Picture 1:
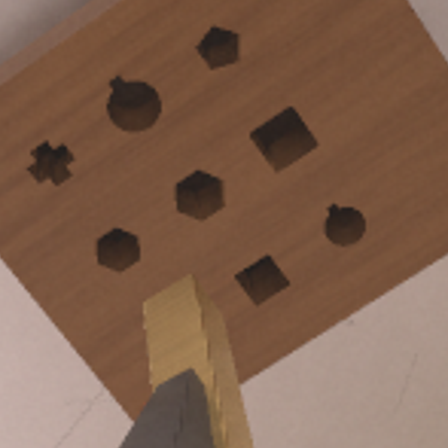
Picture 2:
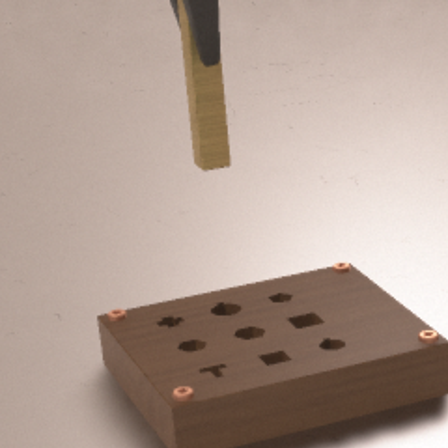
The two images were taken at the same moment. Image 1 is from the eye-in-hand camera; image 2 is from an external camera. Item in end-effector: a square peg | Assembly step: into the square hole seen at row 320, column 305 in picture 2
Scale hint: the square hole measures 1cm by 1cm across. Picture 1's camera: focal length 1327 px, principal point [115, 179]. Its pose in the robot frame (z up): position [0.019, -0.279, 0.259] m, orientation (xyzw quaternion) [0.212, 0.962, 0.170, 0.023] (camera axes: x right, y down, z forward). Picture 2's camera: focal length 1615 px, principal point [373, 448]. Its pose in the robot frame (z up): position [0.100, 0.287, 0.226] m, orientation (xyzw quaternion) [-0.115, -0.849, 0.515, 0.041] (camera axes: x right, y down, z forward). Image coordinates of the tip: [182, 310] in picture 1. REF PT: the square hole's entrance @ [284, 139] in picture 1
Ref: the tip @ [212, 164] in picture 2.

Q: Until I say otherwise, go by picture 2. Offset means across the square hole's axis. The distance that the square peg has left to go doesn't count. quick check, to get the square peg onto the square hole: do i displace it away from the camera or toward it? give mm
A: away from the camera, 2.5 mm
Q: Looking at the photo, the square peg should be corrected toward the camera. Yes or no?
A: No
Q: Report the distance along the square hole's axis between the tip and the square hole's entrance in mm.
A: 55.4 mm
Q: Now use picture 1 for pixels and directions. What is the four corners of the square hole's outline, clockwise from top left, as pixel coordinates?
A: [247, 134], [291, 104], [319, 145], [276, 174]
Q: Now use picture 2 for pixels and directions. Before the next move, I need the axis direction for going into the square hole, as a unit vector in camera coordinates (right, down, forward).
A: [0.05, 0.88, 0.47]
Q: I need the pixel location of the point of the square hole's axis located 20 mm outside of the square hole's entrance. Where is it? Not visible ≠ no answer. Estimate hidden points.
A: [301, 263]
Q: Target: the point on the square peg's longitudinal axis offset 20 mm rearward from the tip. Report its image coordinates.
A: [206, 101]
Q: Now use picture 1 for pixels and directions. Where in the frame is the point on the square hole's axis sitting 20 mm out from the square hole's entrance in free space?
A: [300, 174]
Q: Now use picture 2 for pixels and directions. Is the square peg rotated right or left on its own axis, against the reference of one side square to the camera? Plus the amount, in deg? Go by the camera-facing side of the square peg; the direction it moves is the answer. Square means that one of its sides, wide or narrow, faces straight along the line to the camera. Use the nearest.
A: Unclear from this view: somewhere between 2° right and 31° right. A closer look or another angle would help.
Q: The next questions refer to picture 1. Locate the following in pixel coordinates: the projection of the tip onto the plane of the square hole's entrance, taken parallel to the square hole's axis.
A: [161, 186]
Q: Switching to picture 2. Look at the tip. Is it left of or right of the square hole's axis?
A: Left
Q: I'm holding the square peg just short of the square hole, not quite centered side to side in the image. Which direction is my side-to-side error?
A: Leftward.
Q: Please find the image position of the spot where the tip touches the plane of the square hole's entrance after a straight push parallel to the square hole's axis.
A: [228, 329]
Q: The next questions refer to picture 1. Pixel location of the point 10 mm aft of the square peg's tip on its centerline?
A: [188, 339]
